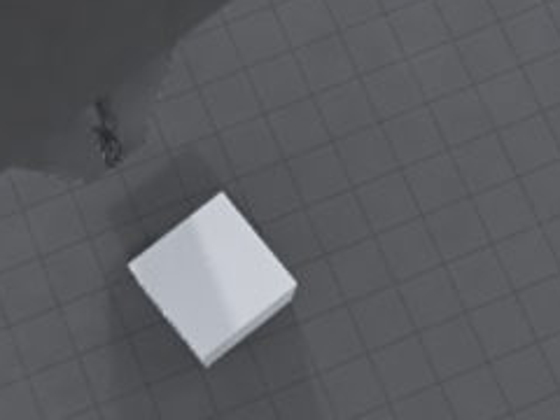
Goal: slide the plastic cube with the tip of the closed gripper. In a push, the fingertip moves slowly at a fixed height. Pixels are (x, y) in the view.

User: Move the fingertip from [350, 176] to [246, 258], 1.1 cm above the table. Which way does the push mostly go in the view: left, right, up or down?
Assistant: left

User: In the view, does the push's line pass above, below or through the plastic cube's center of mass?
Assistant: Through it

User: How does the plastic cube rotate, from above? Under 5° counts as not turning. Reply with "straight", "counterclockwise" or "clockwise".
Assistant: straight
